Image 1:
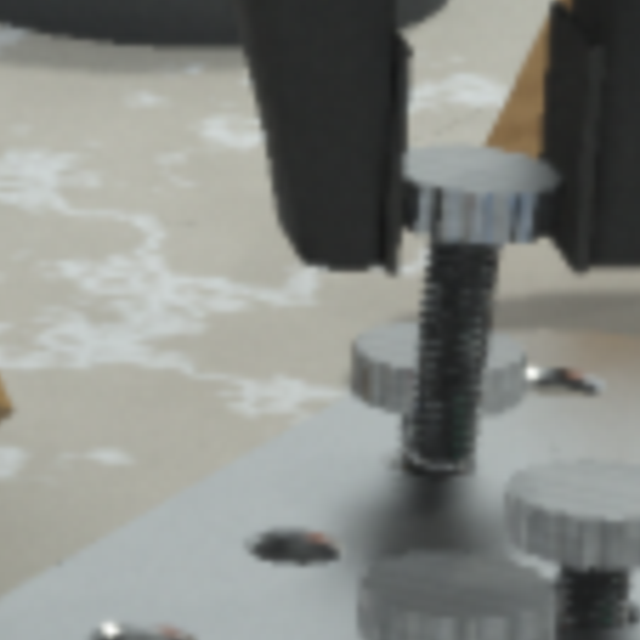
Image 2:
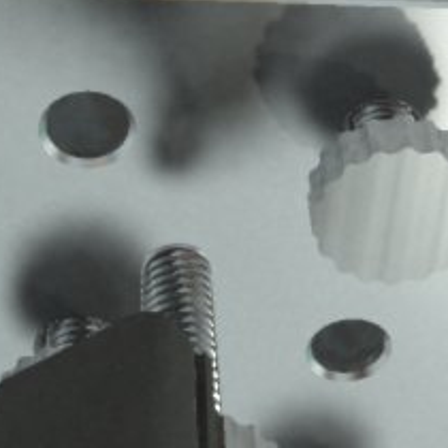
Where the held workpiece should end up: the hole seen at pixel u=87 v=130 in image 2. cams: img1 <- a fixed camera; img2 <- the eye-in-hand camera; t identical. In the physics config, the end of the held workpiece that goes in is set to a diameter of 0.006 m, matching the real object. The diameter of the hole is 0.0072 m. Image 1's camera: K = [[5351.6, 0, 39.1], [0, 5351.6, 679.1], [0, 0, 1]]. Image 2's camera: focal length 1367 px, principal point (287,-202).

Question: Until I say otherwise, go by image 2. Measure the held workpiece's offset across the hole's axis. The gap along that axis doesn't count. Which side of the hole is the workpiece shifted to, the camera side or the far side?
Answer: The far side, 8.7 mm.
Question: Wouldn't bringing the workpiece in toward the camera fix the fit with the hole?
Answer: Yes
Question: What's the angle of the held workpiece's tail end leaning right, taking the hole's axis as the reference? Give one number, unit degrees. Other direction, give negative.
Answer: 1.6
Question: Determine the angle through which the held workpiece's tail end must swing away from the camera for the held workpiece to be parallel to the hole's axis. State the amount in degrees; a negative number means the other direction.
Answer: -2.1
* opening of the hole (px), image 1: (294,547)
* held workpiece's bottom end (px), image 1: (440,457)
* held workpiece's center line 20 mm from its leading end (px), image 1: (467,214)
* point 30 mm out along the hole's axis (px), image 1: (314,181)
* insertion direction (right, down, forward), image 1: [-0.03, 0.93, 0.36]
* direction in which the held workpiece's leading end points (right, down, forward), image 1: [-0.08, 0.93, 0.35]
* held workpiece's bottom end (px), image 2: (176,266)
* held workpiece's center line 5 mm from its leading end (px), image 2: (178,314)
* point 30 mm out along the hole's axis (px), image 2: (62,429)
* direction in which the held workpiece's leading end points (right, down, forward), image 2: [-0.10, -0.47, 0.88]
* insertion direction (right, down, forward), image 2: [-0.08, -0.44, 0.90]
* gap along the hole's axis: 6.9 mm
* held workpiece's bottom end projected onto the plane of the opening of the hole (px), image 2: (175,209)
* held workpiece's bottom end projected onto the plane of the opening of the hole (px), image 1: (435,539)
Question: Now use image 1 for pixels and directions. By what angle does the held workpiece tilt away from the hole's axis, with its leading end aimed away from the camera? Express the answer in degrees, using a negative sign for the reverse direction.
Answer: -0.6
